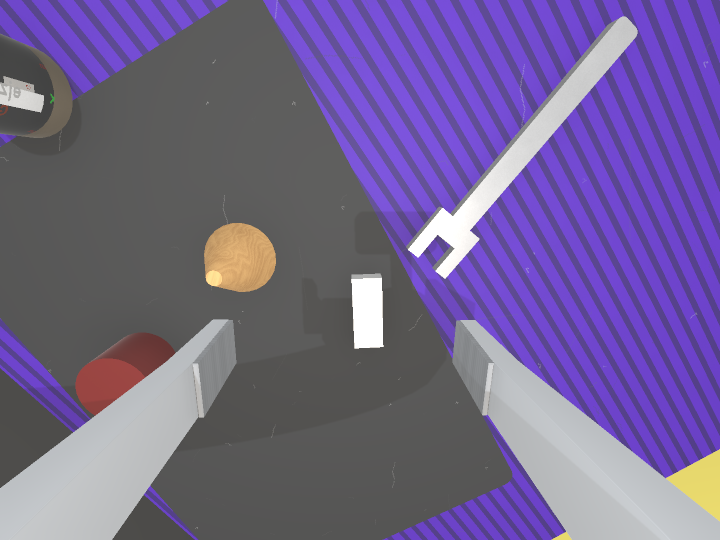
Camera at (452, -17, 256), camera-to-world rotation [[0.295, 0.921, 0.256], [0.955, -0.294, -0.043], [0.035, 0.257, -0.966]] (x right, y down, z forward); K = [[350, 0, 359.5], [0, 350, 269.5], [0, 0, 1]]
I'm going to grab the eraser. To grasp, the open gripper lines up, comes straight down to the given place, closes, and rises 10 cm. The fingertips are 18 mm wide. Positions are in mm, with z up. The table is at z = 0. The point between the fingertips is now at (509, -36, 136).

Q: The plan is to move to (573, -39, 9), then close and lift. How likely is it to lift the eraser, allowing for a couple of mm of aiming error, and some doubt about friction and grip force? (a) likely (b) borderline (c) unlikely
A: b

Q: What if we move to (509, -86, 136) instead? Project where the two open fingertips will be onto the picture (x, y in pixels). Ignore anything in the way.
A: (109, 379) and (327, 378)

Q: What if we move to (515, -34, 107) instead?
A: (263, 323) and (442, 323)
